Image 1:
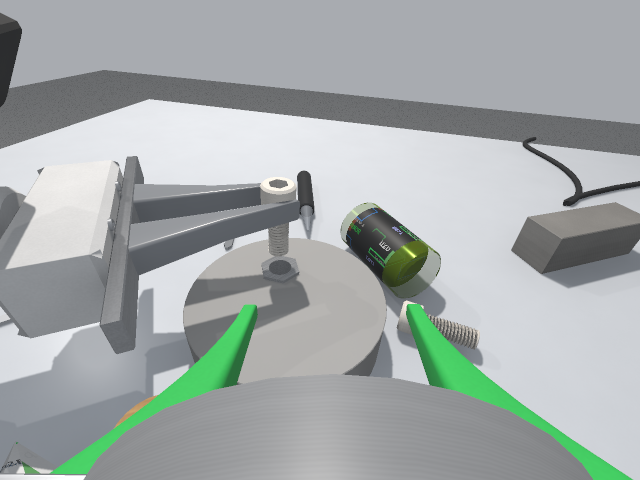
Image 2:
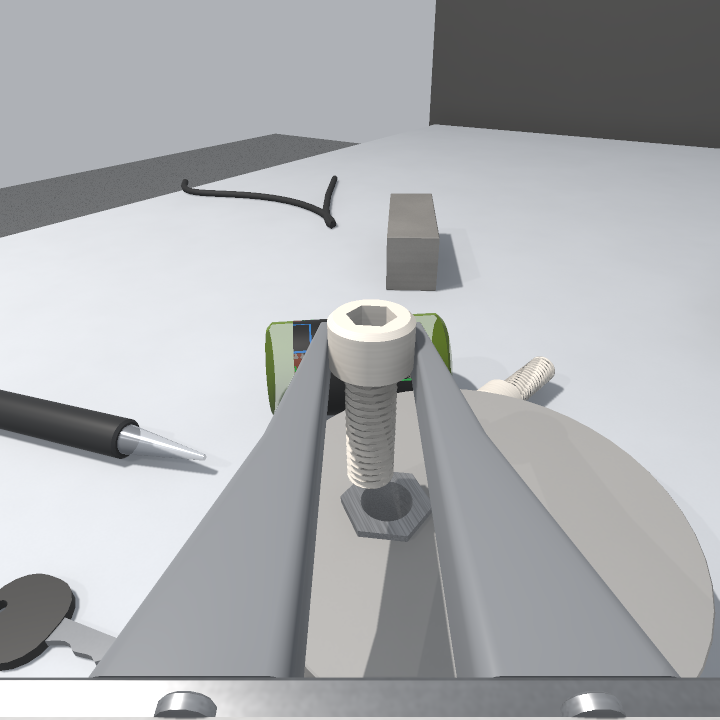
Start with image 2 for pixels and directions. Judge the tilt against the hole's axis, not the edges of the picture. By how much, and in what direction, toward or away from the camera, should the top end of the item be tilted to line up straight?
1.6° toward the camera
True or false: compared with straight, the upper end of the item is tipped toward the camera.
False
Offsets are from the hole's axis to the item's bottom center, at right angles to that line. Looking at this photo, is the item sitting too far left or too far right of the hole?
It's sitting too far left.
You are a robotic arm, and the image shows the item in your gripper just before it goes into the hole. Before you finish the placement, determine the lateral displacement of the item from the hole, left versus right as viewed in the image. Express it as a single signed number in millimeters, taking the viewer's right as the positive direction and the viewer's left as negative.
-4.3 mm
